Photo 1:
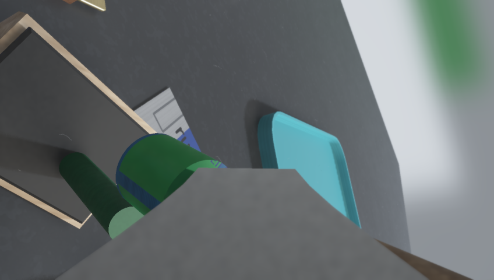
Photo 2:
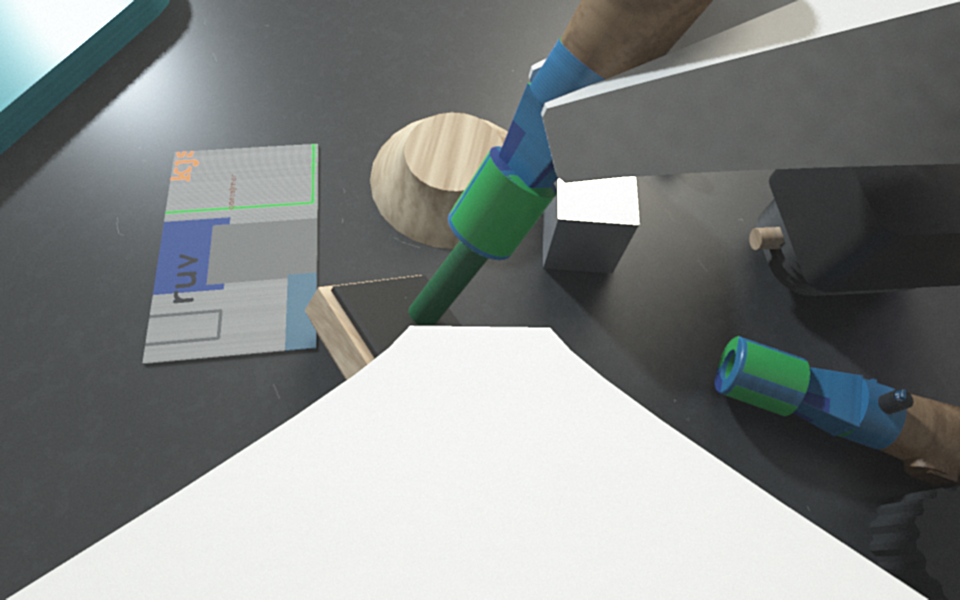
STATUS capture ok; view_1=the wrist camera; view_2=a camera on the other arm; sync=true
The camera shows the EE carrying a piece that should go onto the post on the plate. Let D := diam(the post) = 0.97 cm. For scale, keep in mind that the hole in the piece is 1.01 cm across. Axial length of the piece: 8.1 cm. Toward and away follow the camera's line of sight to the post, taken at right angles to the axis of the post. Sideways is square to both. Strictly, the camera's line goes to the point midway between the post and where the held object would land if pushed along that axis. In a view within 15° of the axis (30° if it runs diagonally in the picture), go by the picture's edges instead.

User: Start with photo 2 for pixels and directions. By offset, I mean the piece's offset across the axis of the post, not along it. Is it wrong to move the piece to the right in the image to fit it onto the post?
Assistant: No
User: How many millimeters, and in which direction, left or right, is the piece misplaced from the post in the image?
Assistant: 1.2 mm, left
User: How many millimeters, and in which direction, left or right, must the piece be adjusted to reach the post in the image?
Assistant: 1.2 mm, right
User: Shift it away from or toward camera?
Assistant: Away
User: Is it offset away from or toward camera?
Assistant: Toward
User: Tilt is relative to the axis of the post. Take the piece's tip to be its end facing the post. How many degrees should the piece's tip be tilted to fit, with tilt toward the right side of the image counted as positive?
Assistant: -3°
